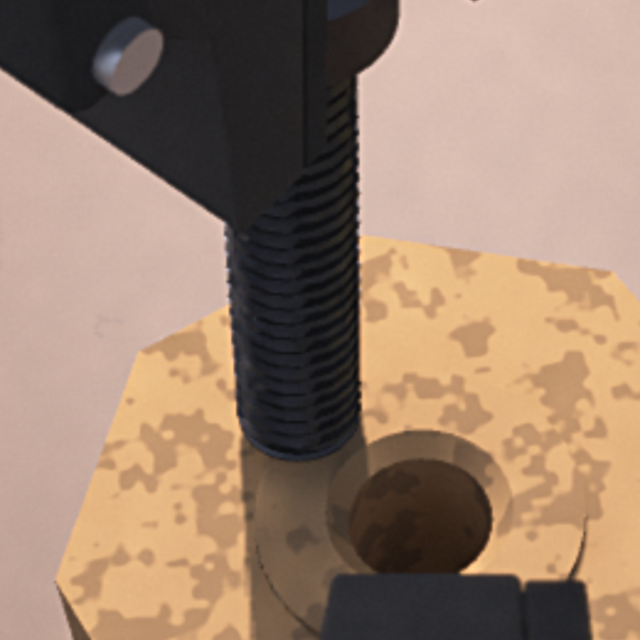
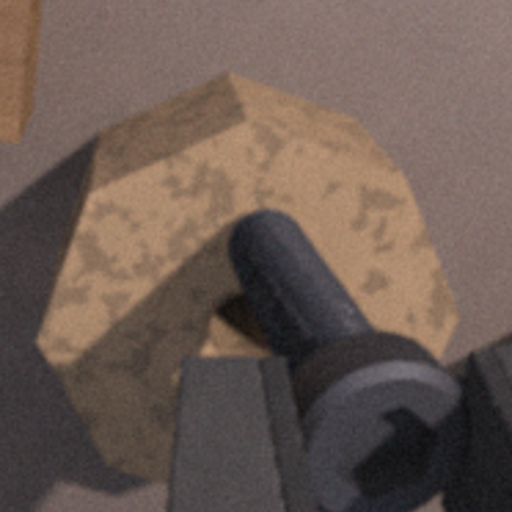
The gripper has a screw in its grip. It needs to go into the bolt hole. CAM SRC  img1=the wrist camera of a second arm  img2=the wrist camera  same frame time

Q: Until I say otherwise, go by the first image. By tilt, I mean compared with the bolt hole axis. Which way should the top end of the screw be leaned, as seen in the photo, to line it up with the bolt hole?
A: Left
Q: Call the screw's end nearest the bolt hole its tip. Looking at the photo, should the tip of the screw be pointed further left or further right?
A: It should be pointed further right.
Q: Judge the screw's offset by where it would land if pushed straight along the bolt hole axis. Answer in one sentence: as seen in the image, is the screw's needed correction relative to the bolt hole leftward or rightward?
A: Its needed correction is rightward.
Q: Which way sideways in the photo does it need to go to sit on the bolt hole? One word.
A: right
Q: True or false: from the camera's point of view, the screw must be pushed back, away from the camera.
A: False
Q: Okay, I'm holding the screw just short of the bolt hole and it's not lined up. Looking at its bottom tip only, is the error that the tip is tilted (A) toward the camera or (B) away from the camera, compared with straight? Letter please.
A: A
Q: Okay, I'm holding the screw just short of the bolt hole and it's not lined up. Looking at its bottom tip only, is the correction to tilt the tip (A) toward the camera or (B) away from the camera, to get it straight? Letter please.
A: B
